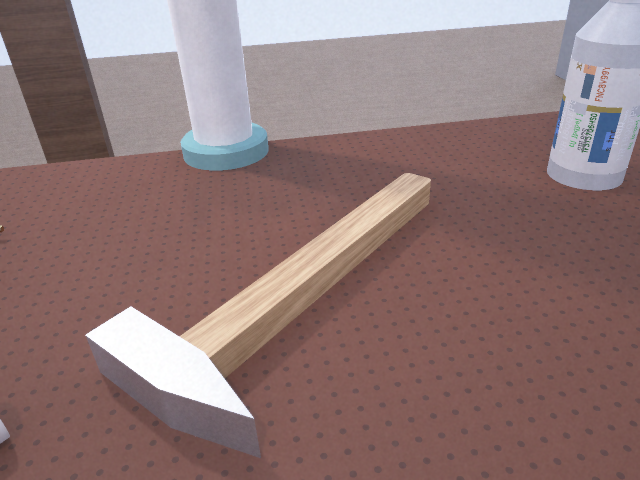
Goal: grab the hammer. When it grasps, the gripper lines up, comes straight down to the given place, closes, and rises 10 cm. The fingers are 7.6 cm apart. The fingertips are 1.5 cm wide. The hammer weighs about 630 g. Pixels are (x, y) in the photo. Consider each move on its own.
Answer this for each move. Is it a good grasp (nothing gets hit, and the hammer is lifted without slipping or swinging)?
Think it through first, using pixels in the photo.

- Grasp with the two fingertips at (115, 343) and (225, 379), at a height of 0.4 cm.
Way in: clear.
The fingers overlap it by 2.4 cm from their tips.
Width at the pads: 6.6 cm
Once gripped, the pads press on it about 15° from head-on.
Weight: about 630 g
Center of mass: (192, 354), 1.2 cm horizontally from the middle of where it's gripped
The pads can hold that.
Answer: Yes

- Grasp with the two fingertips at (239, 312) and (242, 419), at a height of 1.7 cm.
Way in: a finger hits the hammer at (223, 409).
Answer: No

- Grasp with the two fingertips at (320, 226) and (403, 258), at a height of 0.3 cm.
Way in: clear.
The fingers overlap it by 1.8 cm from their tips.
Width at the pads: 2.5 cm
Once gripped, the pads press on it head-on.
Weight: about 630 g
Center of mass: (192, 354), 15.6 cm horizontally from the middle of where it's gripped
That's more twist than the pads can resist.
Answer: No

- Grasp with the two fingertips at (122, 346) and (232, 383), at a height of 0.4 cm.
Way in: clear.
The fingers overlap it by 2.5 cm from their tips.
Width at the pads: 6.6 cm
Once gripped, the pads press on it about 15° from head-on.
Weight: about 630 g
Center of mass: (192, 354), 1.2 cm horizontally from the middle of where it's gripped
The pads can hold that.
Answer: Yes

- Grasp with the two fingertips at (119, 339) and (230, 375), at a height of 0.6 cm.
Way in: clear.
The fingers overlap it by 2.2 cm from their tips.
Width at the pads: 6.5 cm
Once gripped, the pads press on it about 15° from head-on.
Weight: about 630 g
Center of mass: (192, 354), 1.6 cm horizontally from the middle of where it's gripped
The pads can hold that.
Answer: Yes

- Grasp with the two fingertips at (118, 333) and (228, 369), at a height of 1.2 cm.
Way in: clear.
The fingers overlap it by 1.7 cm from their tips.
Width at the pads: 6.5 cm
Once gripped, the pads press on it about 15° from head-on.
Weight: about 630 g
Center of mass: (192, 354), 1.5 cm horizontally from the middle of where it's gripped
The pads can hold that.
Answer: Yes
